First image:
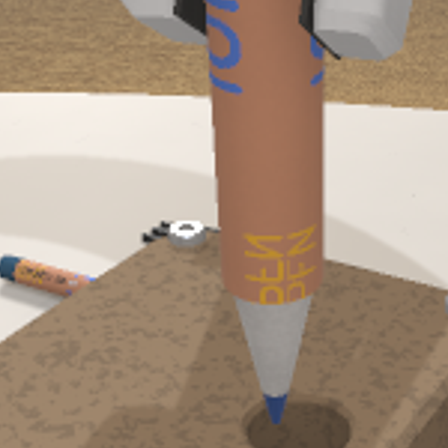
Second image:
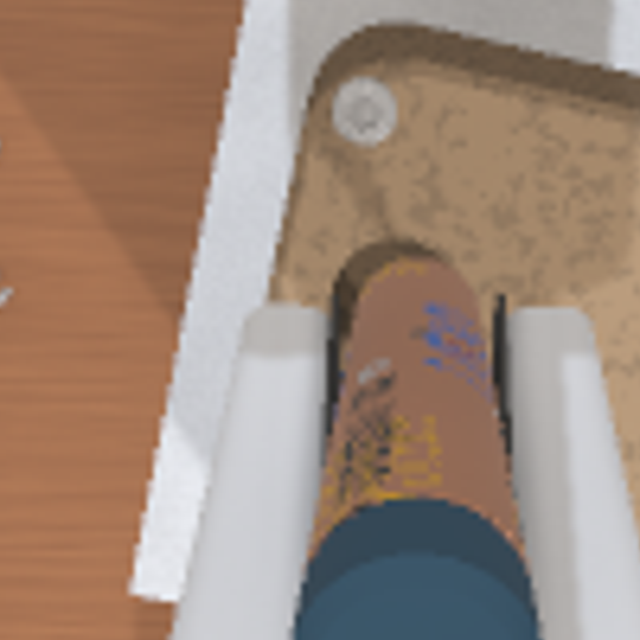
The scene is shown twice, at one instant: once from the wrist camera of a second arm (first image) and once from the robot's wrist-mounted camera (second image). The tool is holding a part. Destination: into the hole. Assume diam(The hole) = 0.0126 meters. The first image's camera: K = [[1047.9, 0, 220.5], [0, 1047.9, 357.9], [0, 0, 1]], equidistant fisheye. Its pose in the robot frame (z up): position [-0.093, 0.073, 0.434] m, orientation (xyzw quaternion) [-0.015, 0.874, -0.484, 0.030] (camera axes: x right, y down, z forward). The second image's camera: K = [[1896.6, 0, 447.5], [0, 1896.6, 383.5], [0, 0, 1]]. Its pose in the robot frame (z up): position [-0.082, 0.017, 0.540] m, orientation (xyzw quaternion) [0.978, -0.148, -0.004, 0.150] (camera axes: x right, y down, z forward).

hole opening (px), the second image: (395, 303)
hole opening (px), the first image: (299, 426)
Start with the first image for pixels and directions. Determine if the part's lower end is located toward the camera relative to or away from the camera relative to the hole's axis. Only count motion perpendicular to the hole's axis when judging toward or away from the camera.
toward
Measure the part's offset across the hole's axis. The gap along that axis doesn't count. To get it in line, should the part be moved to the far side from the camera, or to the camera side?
To the far side from the camera, 1.7 mm.
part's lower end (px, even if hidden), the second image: (417, 283)
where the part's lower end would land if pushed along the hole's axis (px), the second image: (417, 279)
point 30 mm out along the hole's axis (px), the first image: (299, 192)
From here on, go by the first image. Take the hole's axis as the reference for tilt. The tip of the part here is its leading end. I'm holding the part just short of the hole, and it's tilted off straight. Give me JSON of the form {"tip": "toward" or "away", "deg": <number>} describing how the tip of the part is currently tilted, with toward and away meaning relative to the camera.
{"tip": "away", "deg": 6}
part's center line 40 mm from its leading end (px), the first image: (267, 103)
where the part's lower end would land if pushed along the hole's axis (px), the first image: (276, 434)
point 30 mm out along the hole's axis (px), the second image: (399, 395)
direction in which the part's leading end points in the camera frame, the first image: [0.05, 0.79, 0.61]
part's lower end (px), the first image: (276, 421)
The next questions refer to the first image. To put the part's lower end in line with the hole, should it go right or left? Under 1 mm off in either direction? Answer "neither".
right
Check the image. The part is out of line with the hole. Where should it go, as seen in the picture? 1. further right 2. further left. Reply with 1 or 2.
1
